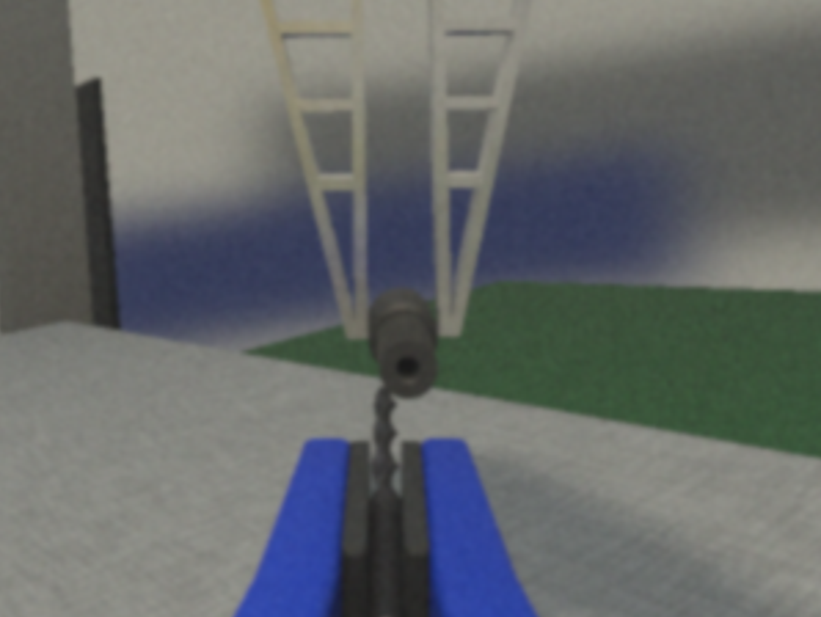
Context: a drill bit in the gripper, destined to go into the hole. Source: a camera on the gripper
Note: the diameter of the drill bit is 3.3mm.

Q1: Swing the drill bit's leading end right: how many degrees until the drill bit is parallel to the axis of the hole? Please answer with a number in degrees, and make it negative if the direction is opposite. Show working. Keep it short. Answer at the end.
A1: Leading end at (385,396)
30 mm back along its center line: (385,516)
If it were straight, that would be at (397,511)
The difference has a component of 11.9 px left
At about 9.36 px/mm, that's 11.9 / 9.36 = 1.3 mm
Its back end leans asin(1.3 / 30) = 2° that way, so its leading end points right
=> -2

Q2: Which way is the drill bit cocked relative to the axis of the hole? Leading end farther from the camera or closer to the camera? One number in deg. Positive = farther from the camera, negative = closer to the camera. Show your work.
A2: If it were straight, the drill bit would be seen about 22° from end-on
It's seen about 23° from end-on
Its back end leans 23 - 22 = 1° farther from the camera, so its leading end points closer to the camera
=> -1

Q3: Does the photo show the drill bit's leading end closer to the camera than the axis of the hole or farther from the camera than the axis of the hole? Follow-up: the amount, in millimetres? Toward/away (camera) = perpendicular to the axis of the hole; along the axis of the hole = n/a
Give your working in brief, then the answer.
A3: Leading end at (385,396), hole at (408,369)
Gap along the axis ≈ 9.7 mm
Pushed straight in, it lands at (383,370)
Its miss has a component of 3.5 px closer to the camera
Scale that way ≈ 6.53 px/mm
Offset = 3.5 / 6.53 = 0.5 mm
=> closer, 0.5 mm
